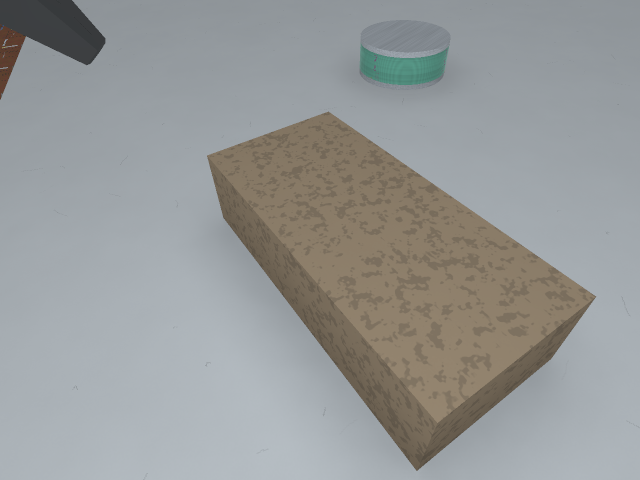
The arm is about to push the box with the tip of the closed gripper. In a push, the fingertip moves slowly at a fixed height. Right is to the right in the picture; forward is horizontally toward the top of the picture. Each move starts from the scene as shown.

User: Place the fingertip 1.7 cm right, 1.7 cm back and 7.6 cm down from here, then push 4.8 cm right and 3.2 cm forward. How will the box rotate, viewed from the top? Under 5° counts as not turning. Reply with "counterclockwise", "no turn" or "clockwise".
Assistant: clockwise

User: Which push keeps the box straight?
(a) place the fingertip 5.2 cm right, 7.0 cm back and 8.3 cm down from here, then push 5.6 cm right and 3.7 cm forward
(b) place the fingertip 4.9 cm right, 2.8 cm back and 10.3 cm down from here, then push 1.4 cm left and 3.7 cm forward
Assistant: (b)

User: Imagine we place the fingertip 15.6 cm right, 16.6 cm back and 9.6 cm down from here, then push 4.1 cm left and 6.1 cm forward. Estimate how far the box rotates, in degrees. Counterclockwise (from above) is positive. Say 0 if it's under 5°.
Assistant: -14

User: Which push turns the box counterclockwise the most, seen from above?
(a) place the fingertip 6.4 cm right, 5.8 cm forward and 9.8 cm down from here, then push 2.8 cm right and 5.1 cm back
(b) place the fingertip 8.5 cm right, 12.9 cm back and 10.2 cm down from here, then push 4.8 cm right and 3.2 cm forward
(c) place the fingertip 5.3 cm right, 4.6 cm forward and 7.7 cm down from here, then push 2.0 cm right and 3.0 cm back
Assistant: (b)
